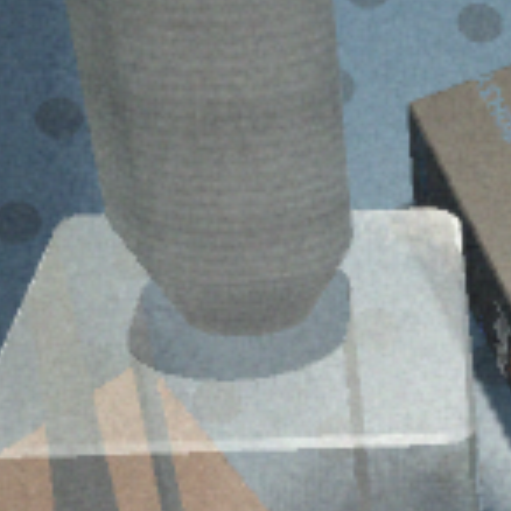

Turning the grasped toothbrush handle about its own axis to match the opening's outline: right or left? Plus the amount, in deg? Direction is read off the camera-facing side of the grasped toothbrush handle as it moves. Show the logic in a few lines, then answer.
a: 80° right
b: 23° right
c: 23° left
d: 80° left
Across its leading end, its midline runs from (177,311) to (296,291)
Matched to the opening, that would run from (175,302) to (299,300)
So it's rolled about 23° right
=> c
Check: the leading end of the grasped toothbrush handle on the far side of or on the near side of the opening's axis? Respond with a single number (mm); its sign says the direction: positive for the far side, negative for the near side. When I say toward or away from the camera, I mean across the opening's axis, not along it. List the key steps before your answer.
Leading end at (238,301), opening at (242,310)
Gap along the axis ≈ 2.2 mm
Pushed straight in, it lands at (243,339)
Its miss has a component of 29.4 px to the near side
Scale that way ≈ 7.77 px/mm
Offset = 29.4 / 7.77 = 3.8 mm
=> -3.8
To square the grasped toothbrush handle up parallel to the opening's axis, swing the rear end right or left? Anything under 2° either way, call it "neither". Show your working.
Leading end at (238,301)
10 mm back along its center line: (210,99)
If it were straight, that would be at (208,101)
The difference has a component of 2.6 px right
At about 21.02 px/mm, that's 2.6 / 21.02 = 0.1 mm
Its rear end leans asin(0.1 / 10) = 1° that way, so its leading end points left
=> neither
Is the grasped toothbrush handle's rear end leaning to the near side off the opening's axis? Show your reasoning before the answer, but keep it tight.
Leading end at (238,301)
10 mm back along its center line: (210,99)
If it were straight, that would be at (208,101)
The difference has a component of 2.2 px to the far side
At about 6.52 px/mm, that's 2.2 / 6.52 = 0.3 mm
Its rear end leans asin(0.3 / 10) = 2° that way, so its leading end points to the near side
=> No
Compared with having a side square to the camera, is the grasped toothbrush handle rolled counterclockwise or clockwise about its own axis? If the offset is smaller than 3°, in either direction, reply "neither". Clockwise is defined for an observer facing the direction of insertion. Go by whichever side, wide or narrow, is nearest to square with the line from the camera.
Counterclockwise
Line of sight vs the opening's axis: 67°
